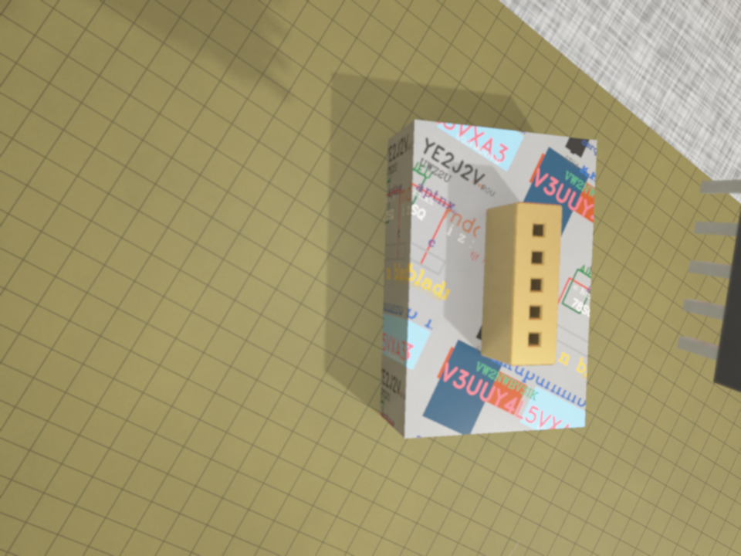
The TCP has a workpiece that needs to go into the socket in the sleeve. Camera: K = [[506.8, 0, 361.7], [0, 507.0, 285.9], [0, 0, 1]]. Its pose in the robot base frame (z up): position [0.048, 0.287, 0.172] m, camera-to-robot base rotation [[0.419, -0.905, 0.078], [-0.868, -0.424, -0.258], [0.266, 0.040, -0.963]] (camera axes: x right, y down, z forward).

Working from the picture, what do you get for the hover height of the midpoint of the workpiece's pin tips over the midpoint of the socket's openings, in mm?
47
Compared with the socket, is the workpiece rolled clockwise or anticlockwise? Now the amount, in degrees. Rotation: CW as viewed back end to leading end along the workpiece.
1° anticlockwise
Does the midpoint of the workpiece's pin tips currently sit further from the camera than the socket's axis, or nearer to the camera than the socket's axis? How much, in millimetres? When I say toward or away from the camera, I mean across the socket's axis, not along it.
5 mm further
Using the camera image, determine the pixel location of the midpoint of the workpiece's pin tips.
(693, 266)
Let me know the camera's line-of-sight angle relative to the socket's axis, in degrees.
35
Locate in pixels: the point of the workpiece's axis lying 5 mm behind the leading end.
(716, 269)
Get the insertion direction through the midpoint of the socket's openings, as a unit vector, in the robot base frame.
[0.00, 0.00, -1.00]
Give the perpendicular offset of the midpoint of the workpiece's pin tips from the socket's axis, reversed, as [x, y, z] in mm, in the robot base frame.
[-7.0, 2.0, 0.0]
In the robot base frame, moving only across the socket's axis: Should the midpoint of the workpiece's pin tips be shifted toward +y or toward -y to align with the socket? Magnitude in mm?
2 mm +y
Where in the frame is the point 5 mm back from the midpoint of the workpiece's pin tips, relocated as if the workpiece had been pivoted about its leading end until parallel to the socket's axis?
(716, 266)
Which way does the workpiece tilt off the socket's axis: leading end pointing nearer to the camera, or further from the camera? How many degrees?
0°
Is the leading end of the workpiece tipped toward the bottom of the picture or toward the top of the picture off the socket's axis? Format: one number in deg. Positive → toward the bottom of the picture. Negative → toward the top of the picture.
-7
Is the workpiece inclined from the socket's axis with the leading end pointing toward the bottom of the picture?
no
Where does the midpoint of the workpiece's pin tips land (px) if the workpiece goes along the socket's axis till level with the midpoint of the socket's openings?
(551, 266)
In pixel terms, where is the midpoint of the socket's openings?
(536, 284)
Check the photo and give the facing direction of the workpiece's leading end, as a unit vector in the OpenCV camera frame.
[-0.27, -0.16, 0.95]
